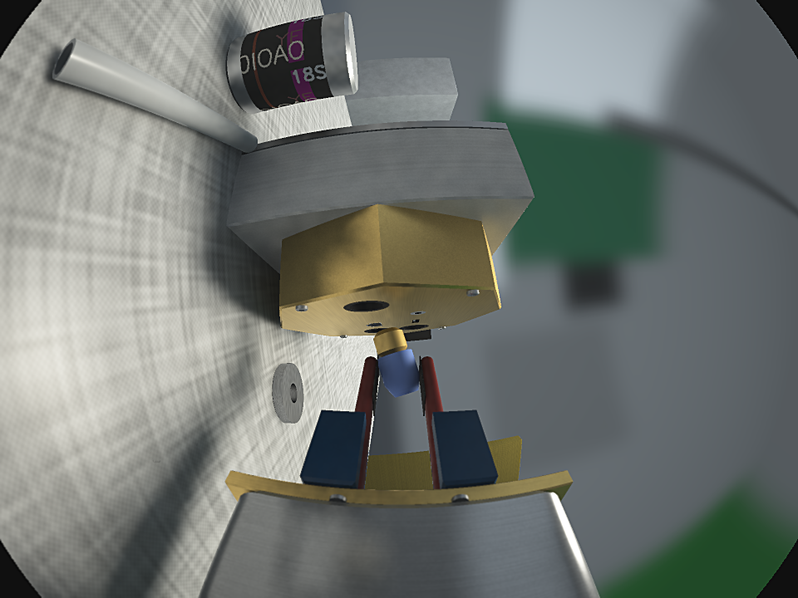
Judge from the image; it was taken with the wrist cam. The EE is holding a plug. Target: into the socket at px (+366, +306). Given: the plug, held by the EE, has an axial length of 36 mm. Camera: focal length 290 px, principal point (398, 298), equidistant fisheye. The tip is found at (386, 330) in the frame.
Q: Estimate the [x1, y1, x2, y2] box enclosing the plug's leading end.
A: [376, 327, 396, 334]

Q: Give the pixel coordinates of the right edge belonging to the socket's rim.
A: (383, 305)

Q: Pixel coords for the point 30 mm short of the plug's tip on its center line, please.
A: (403, 383)

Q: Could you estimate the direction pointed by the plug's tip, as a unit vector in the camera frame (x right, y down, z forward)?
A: [-0.31, -0.91, 0.29]

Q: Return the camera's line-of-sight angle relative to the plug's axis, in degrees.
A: 78.5°

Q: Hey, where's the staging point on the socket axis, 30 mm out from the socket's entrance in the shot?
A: (370, 366)

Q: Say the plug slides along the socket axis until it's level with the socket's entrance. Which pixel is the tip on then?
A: (384, 311)

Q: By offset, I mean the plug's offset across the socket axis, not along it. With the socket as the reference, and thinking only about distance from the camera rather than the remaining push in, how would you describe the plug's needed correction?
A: Closer to the camera

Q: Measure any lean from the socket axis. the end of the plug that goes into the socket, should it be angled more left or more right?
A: right

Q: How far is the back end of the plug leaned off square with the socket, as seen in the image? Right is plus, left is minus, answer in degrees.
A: 12.4°

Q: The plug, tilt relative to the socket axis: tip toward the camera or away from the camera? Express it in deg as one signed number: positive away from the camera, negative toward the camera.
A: 3.7

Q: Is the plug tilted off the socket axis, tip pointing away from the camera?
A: yes
